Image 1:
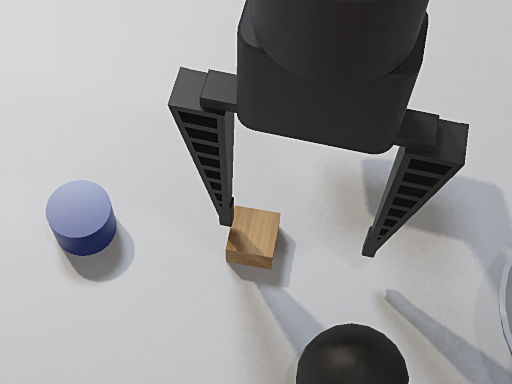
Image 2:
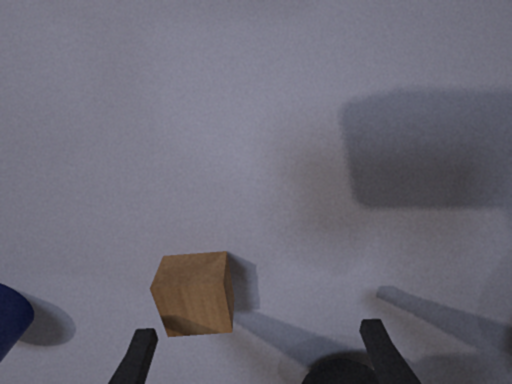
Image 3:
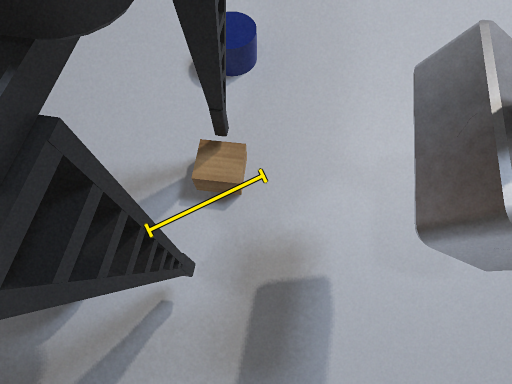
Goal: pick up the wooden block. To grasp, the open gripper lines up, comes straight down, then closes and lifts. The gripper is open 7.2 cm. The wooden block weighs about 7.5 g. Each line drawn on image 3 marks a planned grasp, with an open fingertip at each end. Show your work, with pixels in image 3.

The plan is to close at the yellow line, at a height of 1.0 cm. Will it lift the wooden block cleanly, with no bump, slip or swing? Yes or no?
Open fingertips: [148, 230] and [262, 175]
Way in: clear.
The fingers overlap it by 0.7 cm from their tips.
They only catch its edge, so the first finger pushes it aside.
Answer: No
